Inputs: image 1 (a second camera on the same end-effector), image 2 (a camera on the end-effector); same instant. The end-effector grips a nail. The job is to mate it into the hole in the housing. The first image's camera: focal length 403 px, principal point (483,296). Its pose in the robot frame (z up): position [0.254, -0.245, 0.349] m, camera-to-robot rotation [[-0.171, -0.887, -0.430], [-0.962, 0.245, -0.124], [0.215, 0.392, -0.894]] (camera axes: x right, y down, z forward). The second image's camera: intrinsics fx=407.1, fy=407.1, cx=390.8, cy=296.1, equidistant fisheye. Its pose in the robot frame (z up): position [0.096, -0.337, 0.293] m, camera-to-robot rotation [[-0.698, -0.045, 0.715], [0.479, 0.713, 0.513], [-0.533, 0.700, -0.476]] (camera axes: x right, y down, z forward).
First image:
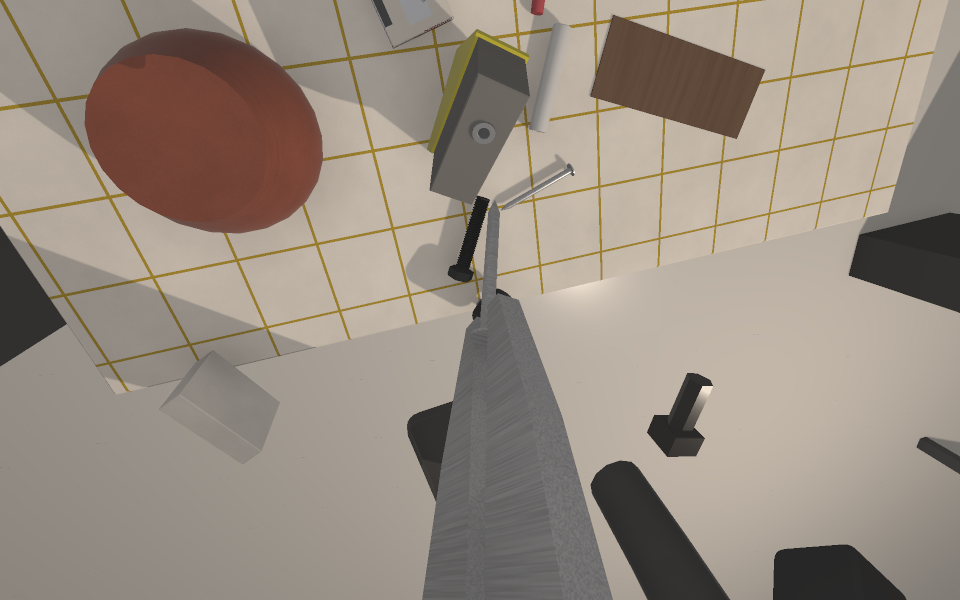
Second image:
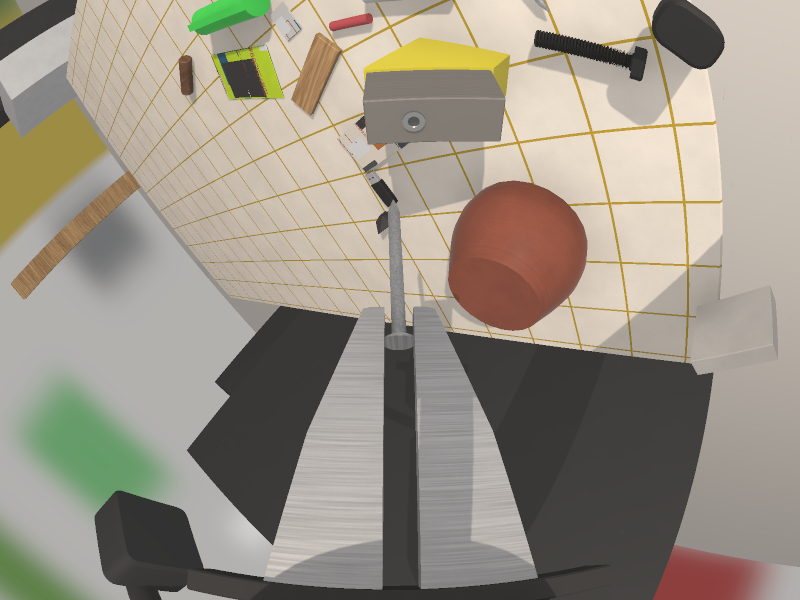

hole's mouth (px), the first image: (483,133)
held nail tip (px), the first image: (494,201)
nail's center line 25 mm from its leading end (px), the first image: (492,245)
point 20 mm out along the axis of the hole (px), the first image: (483,156)
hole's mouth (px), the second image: (413,121)
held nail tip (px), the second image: (393,200)
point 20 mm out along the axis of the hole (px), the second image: (415,141)
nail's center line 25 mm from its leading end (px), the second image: (395,245)
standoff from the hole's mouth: 66 mm
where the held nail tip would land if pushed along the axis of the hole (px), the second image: (392,122)
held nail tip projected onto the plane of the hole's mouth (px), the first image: (492,115)

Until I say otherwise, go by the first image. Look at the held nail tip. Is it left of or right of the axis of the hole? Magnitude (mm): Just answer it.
5 mm right

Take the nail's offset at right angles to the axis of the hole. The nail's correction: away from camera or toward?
Away from the camera.

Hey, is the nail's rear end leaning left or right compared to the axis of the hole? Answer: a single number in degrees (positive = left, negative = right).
3
